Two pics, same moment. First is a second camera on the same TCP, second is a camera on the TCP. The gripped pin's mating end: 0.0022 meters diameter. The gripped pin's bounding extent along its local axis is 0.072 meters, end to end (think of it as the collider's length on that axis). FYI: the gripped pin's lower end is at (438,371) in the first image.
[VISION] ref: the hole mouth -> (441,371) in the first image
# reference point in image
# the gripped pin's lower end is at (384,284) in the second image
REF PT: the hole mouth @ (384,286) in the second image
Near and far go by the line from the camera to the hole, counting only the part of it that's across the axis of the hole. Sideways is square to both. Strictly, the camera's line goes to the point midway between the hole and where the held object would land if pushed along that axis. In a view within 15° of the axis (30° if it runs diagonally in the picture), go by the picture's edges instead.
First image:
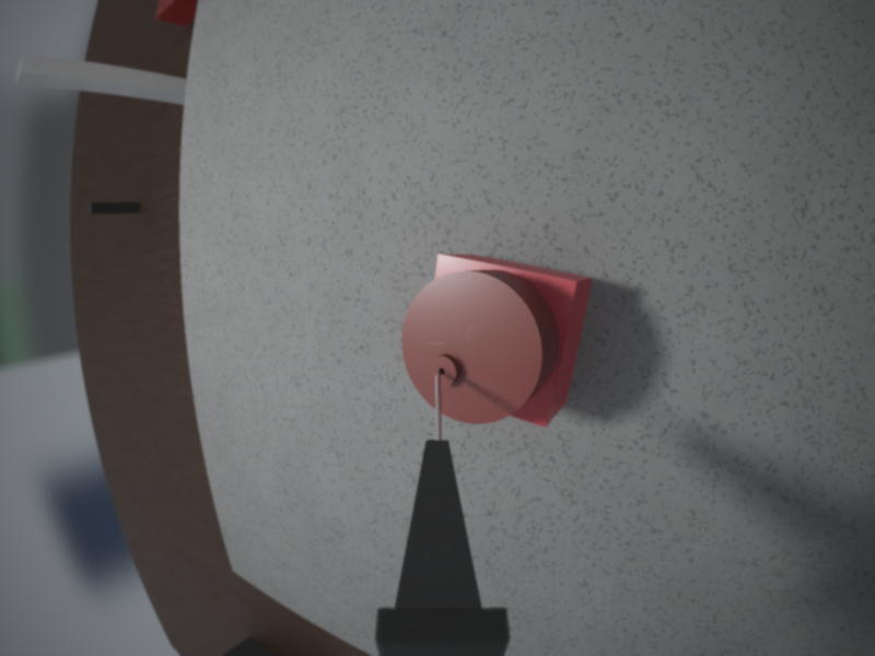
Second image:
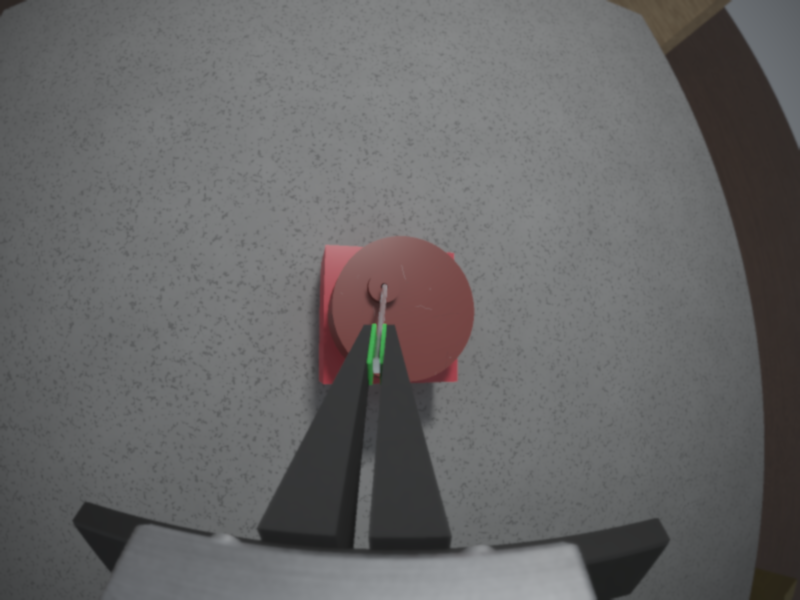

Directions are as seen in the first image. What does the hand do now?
Tilt the gripped pin's back end 29° up in the image and 19° farther from the camera, pivoting on its tip. Shift the gripped pin 0.7 mm closer to the camera. Then guide it straight in.
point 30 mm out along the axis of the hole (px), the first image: (404,388)
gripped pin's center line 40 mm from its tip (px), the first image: (438,428)
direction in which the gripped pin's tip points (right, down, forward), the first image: [0.00, -0.45, 0.89]
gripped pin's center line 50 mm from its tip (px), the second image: (380,332)
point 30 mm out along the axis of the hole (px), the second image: (400,271)
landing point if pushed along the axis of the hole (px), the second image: (384,284)
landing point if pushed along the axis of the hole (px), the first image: (440,371)
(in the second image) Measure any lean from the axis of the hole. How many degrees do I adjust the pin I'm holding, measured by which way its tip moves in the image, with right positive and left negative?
-12°
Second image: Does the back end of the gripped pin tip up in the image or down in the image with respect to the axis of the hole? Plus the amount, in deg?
down, 31°
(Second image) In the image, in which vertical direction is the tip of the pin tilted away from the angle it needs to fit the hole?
Up
